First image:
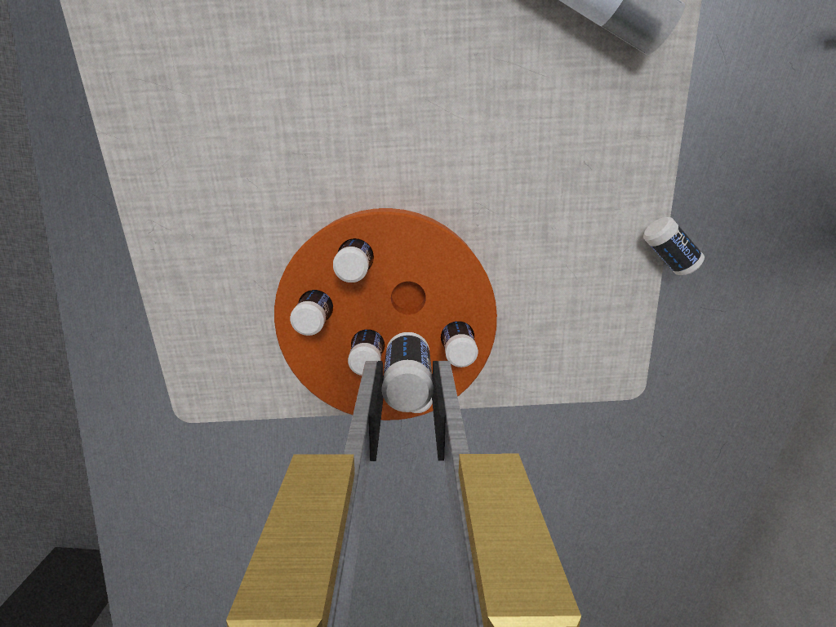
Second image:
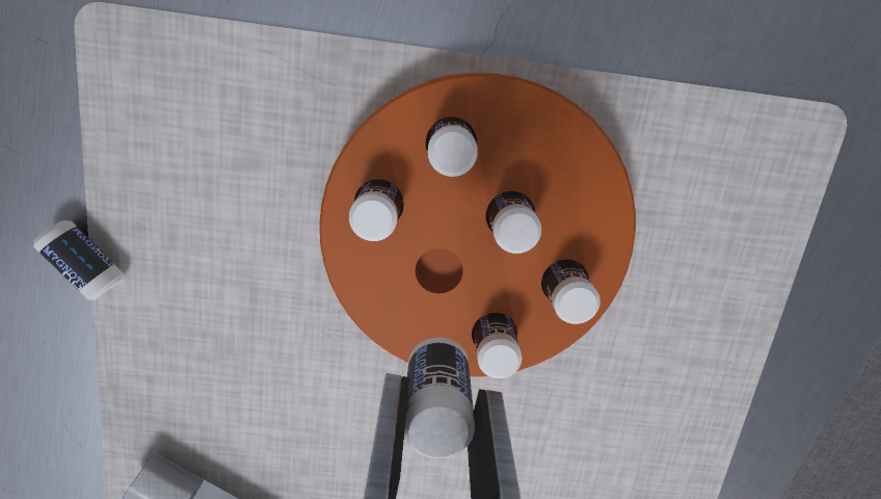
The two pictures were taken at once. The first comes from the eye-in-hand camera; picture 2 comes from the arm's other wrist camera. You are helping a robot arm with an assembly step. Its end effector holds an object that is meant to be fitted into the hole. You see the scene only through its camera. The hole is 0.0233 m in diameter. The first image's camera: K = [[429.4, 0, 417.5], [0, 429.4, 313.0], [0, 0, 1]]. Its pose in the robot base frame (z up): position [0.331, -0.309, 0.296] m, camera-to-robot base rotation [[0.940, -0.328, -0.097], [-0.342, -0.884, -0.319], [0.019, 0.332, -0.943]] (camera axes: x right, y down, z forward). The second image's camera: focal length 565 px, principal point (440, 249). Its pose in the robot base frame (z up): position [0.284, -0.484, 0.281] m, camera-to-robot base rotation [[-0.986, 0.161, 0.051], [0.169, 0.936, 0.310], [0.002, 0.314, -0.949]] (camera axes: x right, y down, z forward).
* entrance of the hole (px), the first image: (408, 298)
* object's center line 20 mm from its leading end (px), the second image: (438, 393)
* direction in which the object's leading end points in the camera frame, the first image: [-0.02, -0.34, 0.94]
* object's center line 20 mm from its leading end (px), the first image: (407, 369)

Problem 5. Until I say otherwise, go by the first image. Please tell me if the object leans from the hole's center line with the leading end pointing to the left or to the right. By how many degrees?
0 degrees
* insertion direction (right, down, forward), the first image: [-0.02, -0.33, 0.94]
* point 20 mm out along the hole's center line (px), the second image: (439, 286)
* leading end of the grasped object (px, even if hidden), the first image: (407, 350)
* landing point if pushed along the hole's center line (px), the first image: (408, 297)
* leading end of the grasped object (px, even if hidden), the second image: (438, 361)
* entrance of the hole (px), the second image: (439, 271)
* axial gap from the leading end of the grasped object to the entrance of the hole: 85.6 mm
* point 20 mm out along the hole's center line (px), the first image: (408, 307)
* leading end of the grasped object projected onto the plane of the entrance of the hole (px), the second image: (438, 272)
